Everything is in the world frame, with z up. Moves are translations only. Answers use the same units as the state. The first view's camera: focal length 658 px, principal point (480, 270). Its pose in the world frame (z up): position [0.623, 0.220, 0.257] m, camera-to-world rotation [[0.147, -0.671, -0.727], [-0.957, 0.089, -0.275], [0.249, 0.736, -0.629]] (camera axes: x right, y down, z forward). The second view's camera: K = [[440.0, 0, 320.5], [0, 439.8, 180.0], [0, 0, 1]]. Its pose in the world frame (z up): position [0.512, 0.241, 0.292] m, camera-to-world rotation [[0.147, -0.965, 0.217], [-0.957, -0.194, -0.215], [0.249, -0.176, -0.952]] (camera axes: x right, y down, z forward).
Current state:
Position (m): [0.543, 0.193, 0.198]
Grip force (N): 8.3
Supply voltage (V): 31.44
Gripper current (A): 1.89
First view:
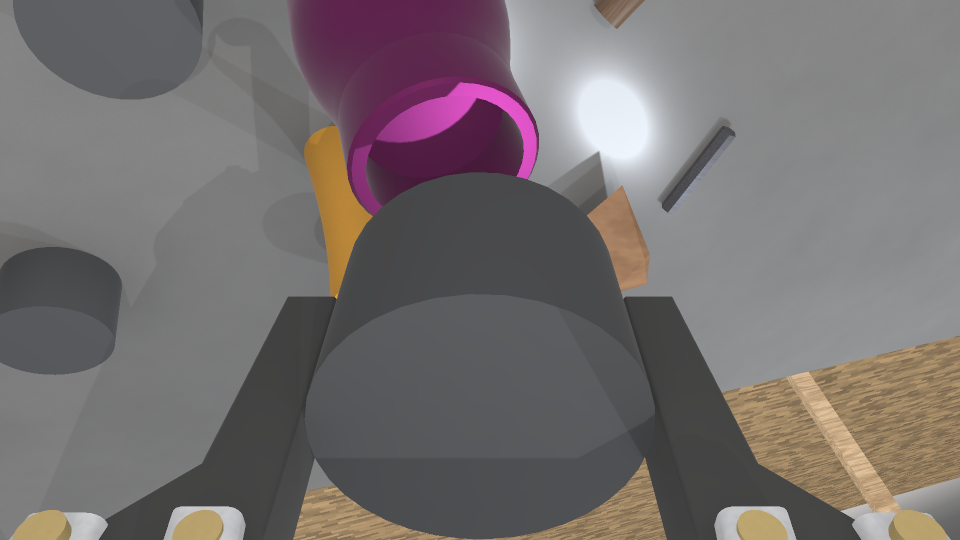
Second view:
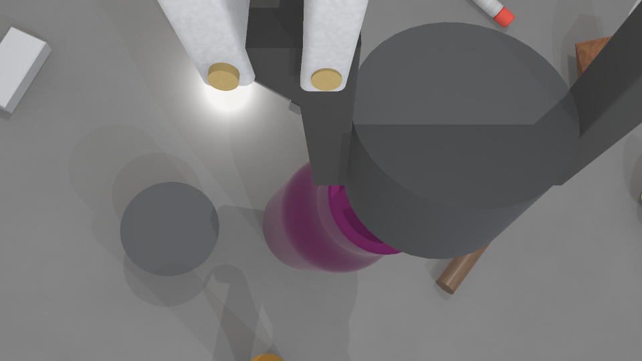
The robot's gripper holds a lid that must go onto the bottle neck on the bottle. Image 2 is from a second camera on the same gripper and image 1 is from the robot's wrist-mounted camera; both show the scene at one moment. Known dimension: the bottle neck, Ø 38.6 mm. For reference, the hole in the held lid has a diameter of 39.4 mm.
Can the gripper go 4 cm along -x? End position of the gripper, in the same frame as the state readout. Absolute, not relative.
[0.503, 0.193, 0.198]
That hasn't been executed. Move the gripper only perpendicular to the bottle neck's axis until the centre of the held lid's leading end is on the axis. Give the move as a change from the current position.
[0.000, -0.002, 0.000]
